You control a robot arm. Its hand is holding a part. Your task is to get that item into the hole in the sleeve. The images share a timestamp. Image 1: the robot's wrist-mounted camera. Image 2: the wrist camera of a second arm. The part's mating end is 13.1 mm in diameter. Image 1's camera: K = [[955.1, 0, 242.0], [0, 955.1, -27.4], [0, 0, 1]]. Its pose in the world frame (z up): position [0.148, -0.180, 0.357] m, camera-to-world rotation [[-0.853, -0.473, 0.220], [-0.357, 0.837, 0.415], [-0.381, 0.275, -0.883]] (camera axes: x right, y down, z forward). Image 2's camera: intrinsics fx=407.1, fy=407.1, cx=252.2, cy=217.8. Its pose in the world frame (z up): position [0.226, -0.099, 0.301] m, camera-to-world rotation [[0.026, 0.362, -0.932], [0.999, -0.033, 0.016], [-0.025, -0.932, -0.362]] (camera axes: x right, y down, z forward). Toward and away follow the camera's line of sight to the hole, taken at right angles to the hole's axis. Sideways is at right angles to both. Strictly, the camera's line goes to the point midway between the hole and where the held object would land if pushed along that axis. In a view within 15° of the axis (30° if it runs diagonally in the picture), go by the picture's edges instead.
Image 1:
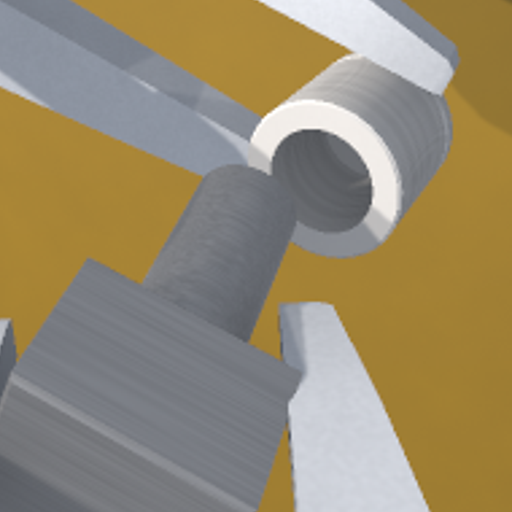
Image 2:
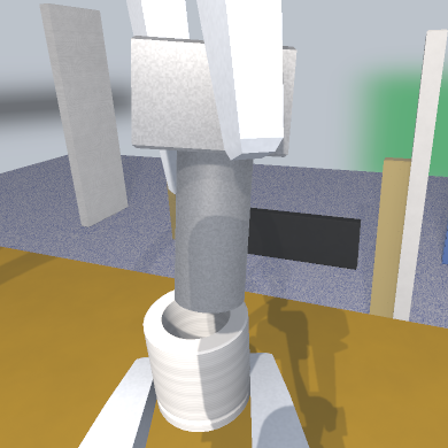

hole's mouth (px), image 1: (320, 181)
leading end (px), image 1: (245, 208)
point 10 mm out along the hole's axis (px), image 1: (286, 215)
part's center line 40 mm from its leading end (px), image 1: (108, 487)
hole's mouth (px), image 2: (196, 314)
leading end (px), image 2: (209, 296)
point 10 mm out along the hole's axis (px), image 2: (191, 275)
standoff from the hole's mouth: 9 mm
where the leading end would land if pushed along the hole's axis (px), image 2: (212, 331)
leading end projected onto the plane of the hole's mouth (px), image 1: (276, 180)
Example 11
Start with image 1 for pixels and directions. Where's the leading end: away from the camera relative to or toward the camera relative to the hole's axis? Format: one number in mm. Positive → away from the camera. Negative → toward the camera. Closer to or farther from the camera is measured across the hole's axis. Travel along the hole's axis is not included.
+5
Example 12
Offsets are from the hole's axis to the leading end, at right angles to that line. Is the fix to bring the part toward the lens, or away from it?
Toward the lens, 5 mm.
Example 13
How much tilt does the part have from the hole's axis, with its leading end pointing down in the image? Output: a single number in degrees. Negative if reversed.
-14.1
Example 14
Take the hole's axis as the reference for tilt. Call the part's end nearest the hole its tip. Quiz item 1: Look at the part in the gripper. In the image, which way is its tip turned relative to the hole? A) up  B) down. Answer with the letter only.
A
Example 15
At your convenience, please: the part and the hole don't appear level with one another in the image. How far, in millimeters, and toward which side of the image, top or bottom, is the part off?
Toward the top, 4 mm
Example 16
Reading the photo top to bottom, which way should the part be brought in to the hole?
Toward the bottom
